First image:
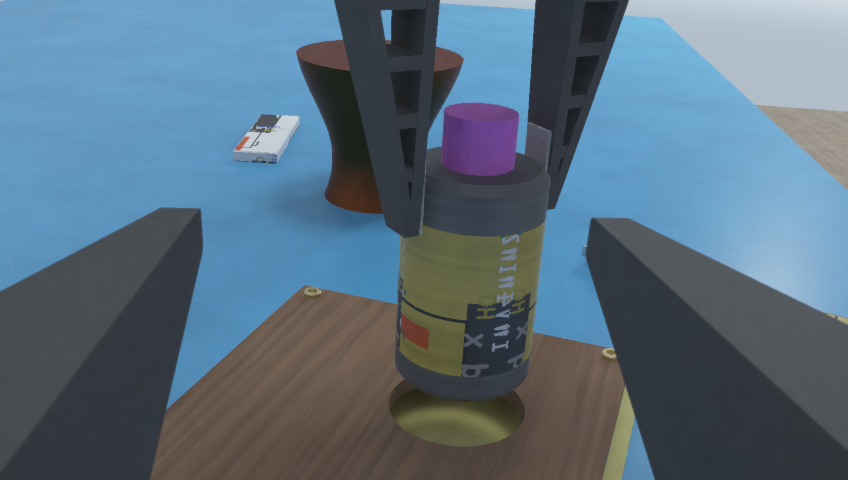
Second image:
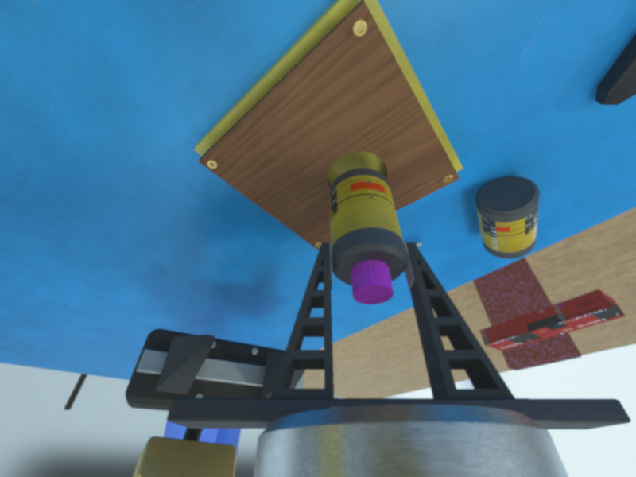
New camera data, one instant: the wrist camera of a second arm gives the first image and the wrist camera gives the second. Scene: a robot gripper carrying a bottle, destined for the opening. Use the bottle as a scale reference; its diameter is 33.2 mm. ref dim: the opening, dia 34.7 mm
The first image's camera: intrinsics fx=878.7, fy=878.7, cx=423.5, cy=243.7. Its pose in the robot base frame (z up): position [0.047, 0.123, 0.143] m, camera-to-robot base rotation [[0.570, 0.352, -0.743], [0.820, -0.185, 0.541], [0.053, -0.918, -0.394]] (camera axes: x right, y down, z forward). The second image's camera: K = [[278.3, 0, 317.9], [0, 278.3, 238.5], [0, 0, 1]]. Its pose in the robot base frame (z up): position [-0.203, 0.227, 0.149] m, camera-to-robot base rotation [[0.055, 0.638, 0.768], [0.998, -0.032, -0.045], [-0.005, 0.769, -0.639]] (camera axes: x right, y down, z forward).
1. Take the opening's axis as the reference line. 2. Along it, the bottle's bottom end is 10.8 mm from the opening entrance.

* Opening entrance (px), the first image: (456,405)
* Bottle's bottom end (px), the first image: (461,369)
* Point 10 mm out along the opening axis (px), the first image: (459,371)
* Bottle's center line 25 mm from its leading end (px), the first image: (468,278)
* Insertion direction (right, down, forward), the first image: [-0.05, 0.92, 0.39]
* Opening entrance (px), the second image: (357,177)
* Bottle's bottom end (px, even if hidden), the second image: (358,190)
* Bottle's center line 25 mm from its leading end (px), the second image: (363,223)
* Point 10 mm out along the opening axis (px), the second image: (358,188)
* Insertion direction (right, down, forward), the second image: [0.00, -0.77, 0.64]
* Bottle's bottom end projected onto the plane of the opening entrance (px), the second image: (357,178)
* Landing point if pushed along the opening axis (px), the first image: (458,405)

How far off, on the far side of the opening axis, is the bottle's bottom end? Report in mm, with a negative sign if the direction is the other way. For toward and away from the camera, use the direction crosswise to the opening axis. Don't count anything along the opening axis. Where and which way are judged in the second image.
0.5

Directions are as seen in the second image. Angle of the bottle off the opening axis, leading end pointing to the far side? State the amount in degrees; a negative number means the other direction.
0
